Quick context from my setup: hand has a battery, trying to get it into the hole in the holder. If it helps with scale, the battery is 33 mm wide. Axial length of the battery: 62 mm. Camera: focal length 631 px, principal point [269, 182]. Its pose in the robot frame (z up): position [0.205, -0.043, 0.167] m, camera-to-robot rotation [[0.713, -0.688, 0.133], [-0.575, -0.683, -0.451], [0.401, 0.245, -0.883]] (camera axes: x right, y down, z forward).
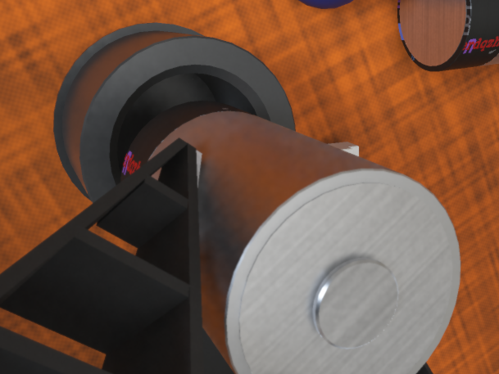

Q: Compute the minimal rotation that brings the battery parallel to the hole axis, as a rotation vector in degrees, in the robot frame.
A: [0, 0, 0]
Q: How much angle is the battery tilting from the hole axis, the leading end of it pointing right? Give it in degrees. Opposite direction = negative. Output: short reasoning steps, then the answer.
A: Leading end at [200, 179]
50 mm back along its center line: [312, 268]
If it were straight, that would be at [312, 268]
The difference has a component of 0.0 px right
At about 6.62 px/mm, that's 0.0 / 6.62 = 0.0 mm
Its back end leans asin(0.0 / 50) = 0° that way
Answer: 0
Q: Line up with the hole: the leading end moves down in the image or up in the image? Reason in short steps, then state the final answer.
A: Leading end at [200, 179], hole at [196, 150]
Gap along the axis ≈ 11.0 mm
Pushed straight in, it lands at [185, 167]
Its miss has a component of 16.1 px down in the image
Scale that way ≈ 4.38 px/mm
Offset = 16.1 / 4.38 = 3.7 mm
Answer: Up
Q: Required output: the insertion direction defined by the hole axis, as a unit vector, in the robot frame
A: [0.00, 0.00, -1.00]
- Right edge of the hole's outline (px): [265, 144]
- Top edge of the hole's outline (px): [193, 74]
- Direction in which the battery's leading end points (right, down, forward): [-0.40, -0.25, 0.88]
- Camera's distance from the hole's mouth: 14.1 cm
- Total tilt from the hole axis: 0°
